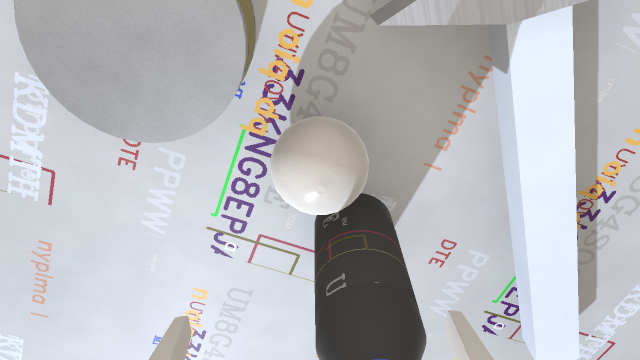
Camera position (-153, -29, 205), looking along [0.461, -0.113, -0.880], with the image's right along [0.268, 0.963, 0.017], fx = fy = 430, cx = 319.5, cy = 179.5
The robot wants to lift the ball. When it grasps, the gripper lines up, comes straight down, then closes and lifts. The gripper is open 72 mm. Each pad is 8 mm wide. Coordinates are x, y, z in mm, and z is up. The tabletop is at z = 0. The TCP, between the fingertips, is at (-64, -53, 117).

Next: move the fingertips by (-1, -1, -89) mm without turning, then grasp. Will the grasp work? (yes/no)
yes

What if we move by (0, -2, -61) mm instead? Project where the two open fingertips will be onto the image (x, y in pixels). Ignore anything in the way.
(223, 209) and (400, 206)

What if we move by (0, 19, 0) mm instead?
(255, 310) and (516, 305)
